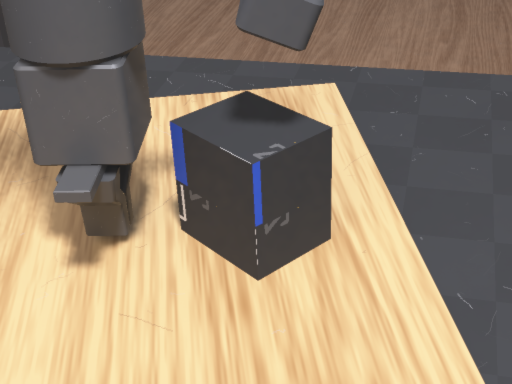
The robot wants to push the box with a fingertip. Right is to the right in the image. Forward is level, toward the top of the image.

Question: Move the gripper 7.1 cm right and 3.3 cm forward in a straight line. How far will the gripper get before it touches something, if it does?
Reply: About 1.3 cm
